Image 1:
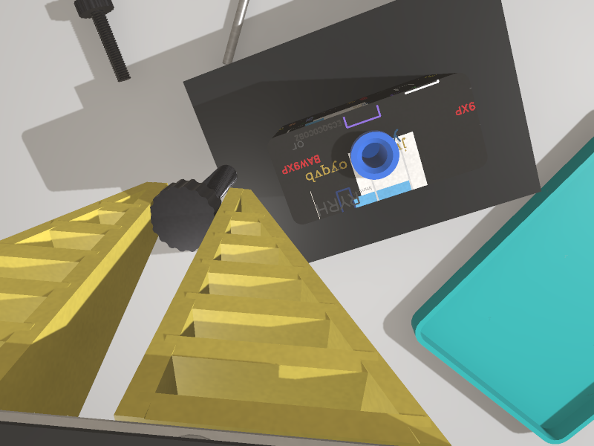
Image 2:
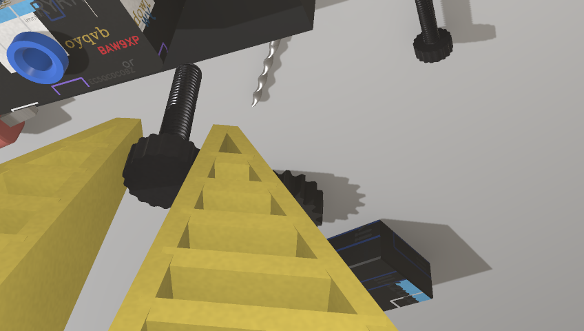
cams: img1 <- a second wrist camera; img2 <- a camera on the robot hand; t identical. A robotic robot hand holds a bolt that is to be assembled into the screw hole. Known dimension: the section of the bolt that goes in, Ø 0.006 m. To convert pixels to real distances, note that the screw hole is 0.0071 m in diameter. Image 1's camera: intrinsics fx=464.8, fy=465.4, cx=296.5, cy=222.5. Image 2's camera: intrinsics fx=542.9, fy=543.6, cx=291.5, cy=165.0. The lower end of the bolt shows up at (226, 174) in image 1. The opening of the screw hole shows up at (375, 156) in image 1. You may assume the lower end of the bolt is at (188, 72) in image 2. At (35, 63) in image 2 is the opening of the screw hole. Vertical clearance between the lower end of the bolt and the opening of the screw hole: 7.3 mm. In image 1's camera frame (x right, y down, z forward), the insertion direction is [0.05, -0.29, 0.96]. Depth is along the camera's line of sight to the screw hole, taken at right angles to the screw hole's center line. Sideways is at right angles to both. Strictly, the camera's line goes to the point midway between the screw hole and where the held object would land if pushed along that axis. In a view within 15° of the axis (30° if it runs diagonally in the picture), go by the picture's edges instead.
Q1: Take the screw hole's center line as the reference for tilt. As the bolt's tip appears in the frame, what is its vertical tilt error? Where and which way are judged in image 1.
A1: Tip tilted up
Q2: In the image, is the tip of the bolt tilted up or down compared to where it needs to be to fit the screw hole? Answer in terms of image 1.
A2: up
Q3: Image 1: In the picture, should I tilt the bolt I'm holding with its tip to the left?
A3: Yes
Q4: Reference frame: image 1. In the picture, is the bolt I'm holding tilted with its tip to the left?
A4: No
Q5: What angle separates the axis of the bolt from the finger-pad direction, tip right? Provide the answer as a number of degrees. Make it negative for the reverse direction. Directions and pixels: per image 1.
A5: 4.1
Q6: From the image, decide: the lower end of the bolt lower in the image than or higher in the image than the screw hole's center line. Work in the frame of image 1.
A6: lower
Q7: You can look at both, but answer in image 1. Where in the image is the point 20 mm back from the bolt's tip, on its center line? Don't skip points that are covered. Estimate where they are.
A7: (203, 198)
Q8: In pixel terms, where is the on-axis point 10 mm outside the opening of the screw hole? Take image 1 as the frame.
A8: (379, 162)
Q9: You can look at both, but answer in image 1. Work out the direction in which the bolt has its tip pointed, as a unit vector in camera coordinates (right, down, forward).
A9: [0.13, -0.37, 0.92]
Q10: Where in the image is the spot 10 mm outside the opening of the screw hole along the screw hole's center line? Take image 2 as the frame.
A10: (18, 91)
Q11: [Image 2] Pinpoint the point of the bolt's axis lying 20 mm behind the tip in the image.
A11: (174, 132)
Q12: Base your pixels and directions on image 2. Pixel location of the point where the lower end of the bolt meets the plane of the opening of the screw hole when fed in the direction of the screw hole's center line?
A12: (195, 52)
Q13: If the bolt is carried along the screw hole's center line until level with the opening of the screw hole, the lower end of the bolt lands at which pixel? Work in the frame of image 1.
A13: (231, 170)
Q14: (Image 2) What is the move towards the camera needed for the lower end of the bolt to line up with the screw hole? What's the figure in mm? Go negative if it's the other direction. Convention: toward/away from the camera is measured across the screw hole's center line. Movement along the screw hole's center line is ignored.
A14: -25.8
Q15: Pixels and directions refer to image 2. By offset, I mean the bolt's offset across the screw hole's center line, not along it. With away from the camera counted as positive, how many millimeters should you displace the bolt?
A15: 25.8 mm
